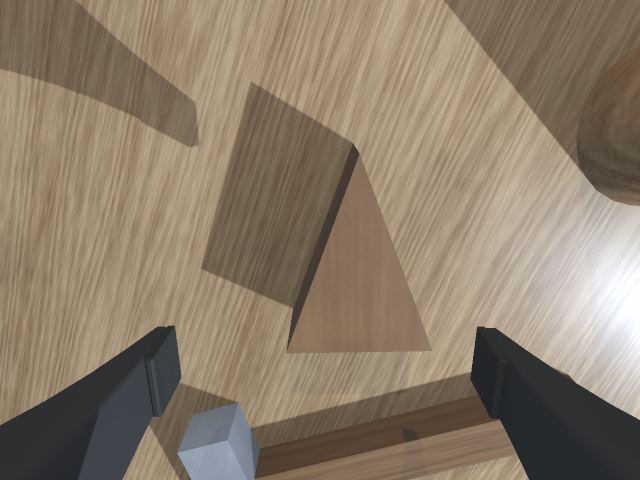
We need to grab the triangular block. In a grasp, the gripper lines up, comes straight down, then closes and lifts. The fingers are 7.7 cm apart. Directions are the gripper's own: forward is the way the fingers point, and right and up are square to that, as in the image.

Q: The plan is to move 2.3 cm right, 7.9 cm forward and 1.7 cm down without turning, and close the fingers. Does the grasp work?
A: Yes.
